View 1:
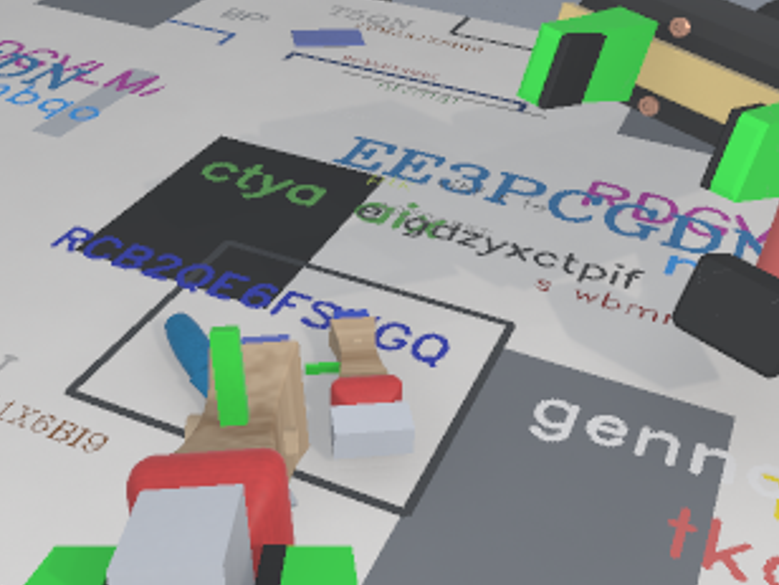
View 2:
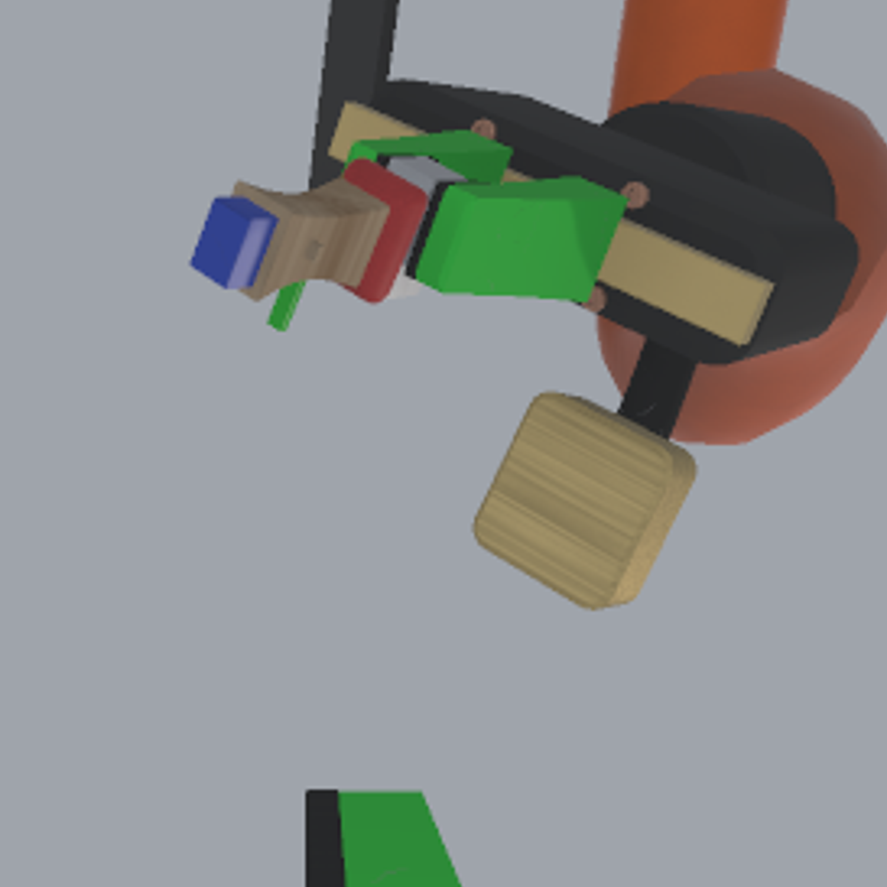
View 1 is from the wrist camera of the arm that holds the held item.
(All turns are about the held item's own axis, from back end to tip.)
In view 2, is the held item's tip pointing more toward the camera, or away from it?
toward

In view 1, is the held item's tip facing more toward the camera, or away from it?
away
